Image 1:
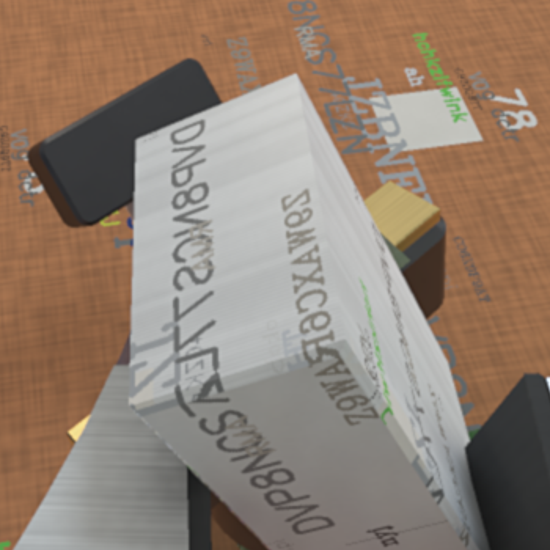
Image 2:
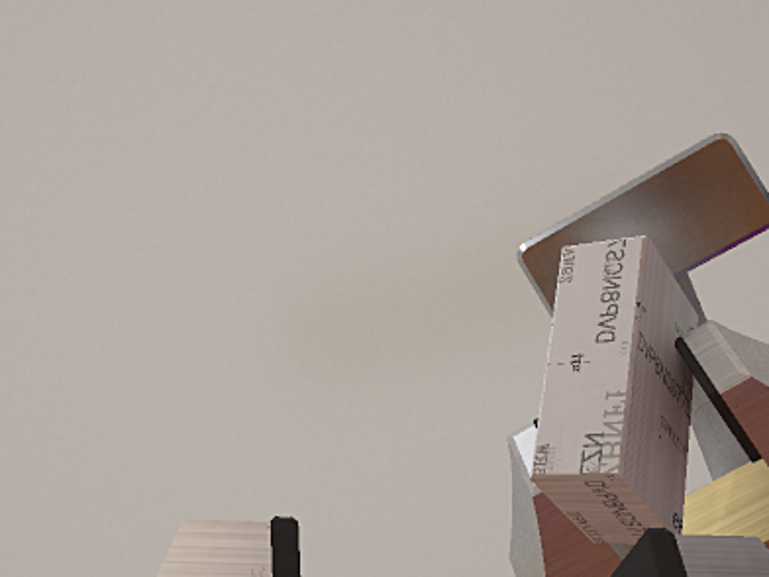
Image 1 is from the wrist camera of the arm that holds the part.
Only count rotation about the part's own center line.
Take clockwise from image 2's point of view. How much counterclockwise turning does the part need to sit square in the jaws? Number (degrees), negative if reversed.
+31.2

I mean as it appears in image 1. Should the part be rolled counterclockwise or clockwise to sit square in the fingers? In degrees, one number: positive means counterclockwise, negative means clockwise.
-31.2

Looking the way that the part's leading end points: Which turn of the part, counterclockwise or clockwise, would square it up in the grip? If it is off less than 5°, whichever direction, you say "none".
clockwise
